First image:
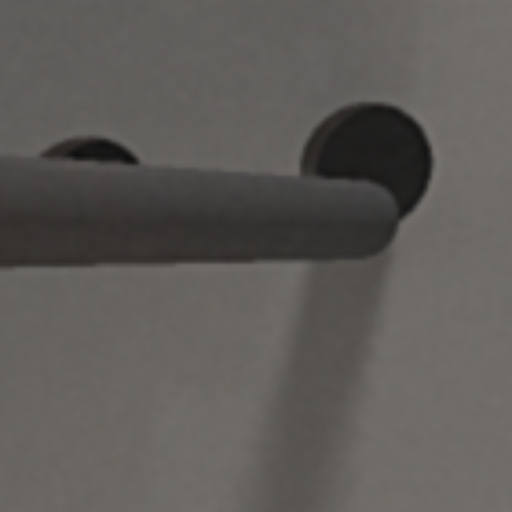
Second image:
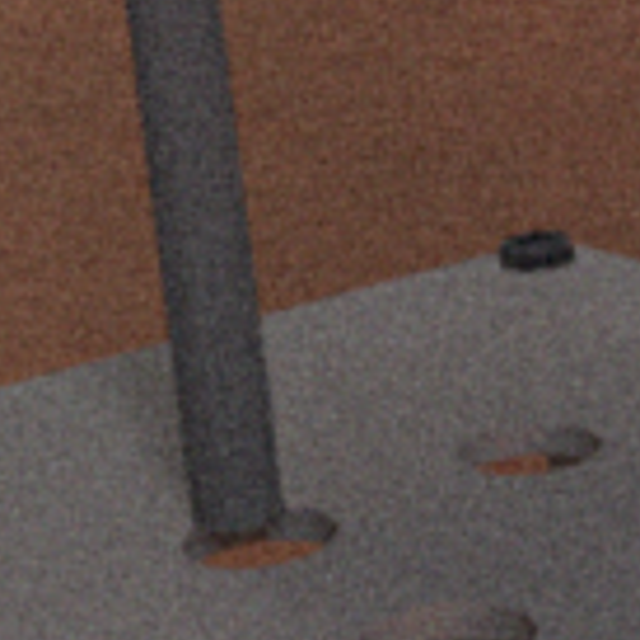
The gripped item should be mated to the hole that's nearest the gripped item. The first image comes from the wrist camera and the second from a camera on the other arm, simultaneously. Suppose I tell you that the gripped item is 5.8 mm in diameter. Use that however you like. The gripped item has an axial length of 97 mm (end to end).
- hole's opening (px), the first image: (366, 167)
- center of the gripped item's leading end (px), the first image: (358, 220)
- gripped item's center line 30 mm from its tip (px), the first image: (59, 213)
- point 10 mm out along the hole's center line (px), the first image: (285, 157)
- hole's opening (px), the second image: (260, 537)
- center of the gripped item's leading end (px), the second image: (238, 514)
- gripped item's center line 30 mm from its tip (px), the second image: (178, 45)
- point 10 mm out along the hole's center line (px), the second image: (242, 380)
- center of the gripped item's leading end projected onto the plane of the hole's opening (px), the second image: (239, 518)
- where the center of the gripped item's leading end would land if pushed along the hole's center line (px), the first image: (360, 220)

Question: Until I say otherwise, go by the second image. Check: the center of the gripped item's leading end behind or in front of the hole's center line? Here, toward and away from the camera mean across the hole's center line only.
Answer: behind

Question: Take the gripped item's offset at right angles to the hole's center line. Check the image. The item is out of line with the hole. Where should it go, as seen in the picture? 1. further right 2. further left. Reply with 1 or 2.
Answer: 1

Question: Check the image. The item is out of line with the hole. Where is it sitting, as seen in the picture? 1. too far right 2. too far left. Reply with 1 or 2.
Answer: 2

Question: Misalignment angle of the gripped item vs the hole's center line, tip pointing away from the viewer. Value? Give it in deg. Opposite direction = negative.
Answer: -1

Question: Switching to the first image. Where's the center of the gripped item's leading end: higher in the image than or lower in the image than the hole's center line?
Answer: lower
